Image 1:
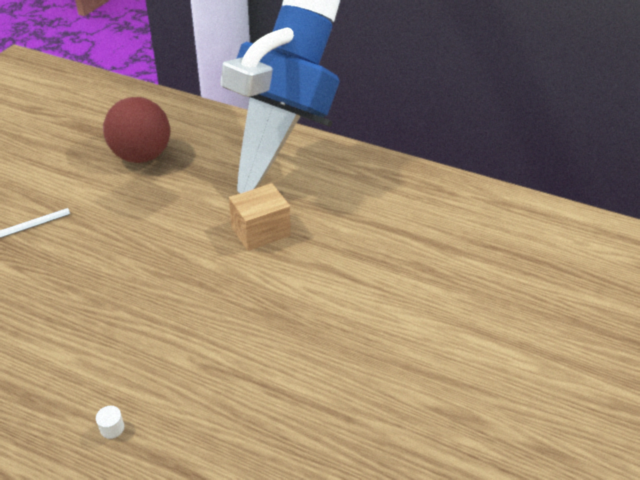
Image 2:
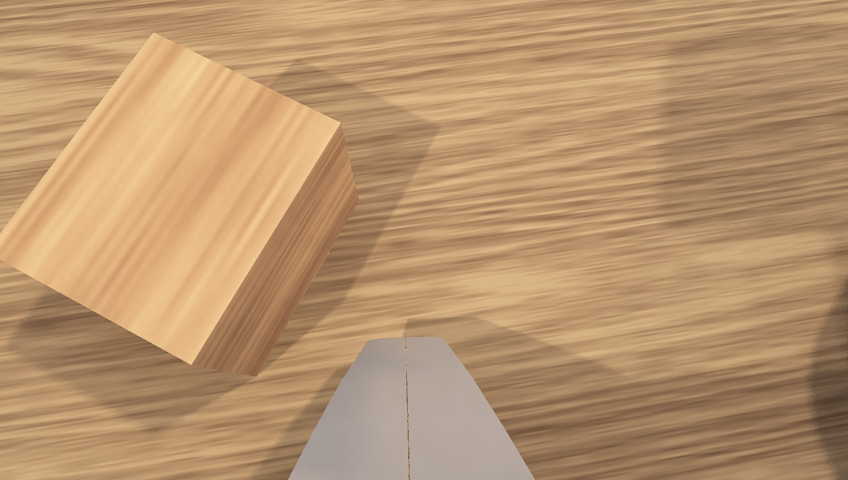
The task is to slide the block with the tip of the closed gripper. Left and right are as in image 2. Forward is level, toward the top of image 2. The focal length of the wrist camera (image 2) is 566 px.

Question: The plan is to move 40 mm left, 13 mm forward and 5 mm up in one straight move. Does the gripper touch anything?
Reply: Yes

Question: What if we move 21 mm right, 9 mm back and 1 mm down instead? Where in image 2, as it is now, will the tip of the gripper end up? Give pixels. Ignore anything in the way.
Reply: (507, 388)
